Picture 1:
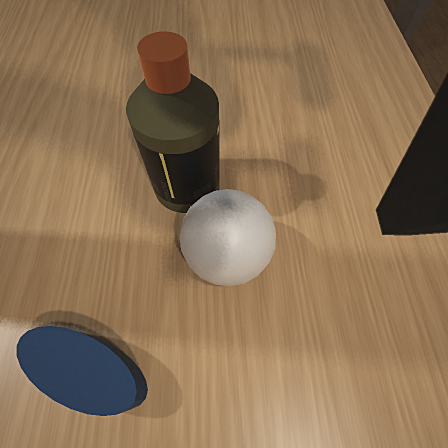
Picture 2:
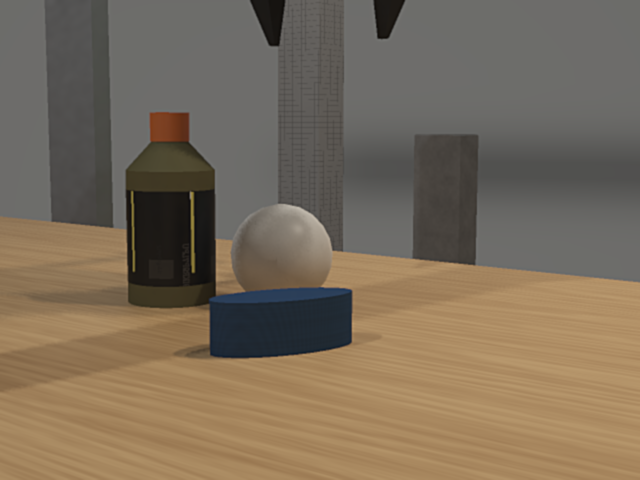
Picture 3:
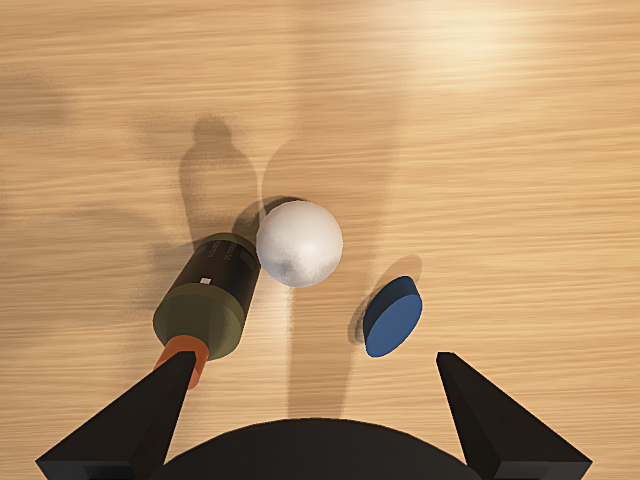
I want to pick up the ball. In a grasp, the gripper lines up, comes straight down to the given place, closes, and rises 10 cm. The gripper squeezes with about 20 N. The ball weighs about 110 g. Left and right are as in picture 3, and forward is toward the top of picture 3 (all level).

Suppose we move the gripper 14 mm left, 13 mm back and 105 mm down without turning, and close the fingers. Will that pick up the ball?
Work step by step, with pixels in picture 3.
Open fingertips: (229, 250) and (365, 250)
Their height above the table: 78 mm
Way in: clear.
Between the pads: nothing. They close 11 mm short of it.
Answer: No
